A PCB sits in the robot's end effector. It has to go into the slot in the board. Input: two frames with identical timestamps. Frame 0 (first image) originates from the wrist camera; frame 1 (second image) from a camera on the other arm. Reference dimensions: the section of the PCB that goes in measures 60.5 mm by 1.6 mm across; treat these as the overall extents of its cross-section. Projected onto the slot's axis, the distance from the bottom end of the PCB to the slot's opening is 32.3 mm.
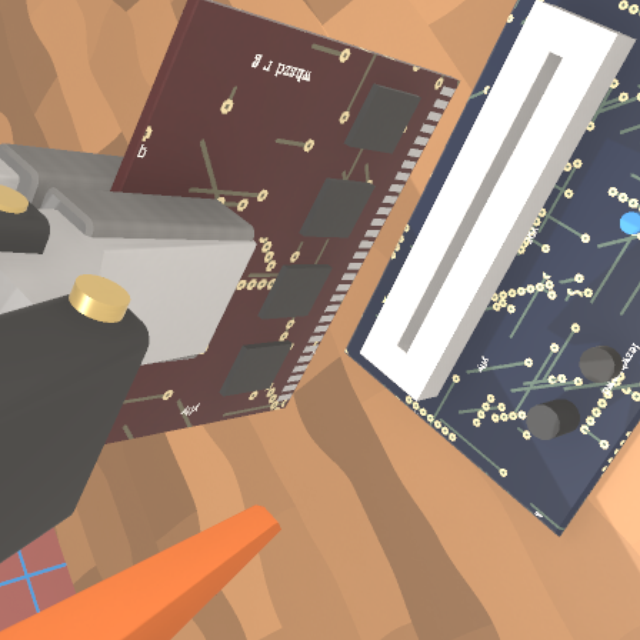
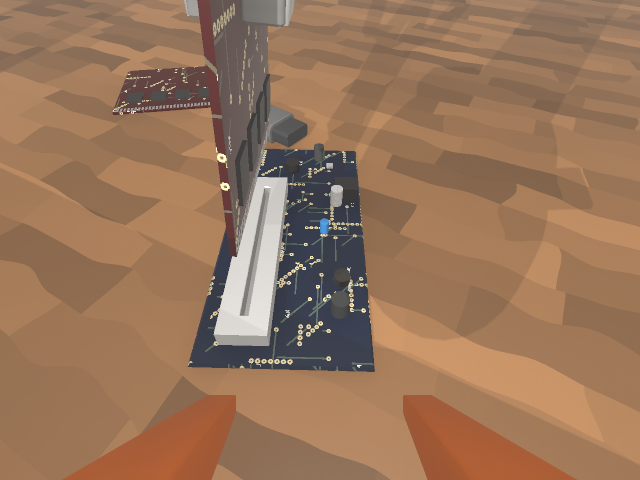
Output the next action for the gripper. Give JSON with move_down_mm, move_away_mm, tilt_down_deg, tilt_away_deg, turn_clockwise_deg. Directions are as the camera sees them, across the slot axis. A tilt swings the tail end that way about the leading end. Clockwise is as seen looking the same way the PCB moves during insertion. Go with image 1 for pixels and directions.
{"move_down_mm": -6.3, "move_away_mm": 0.0, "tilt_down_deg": 2, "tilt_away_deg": 6, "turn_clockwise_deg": 0}
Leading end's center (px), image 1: [363, 254]
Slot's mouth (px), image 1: [472, 213]
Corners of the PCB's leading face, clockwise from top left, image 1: [449, 82], [457, 87], [288, 403], [282, 397]
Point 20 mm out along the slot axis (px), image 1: [408, 213]
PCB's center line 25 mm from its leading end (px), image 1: [267, 253]
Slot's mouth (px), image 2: [257, 240]
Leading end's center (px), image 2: [253, 181]
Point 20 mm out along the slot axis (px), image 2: [250, 200]
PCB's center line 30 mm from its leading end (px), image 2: [248, 73]
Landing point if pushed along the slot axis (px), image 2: [264, 252]
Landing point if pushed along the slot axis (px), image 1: [473, 248]

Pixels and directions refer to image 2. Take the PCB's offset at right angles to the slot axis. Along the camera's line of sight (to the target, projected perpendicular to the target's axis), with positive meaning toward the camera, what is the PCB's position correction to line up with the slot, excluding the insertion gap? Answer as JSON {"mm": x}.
{"mm": -6.0}

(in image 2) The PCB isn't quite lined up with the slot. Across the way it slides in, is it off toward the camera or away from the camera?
toward
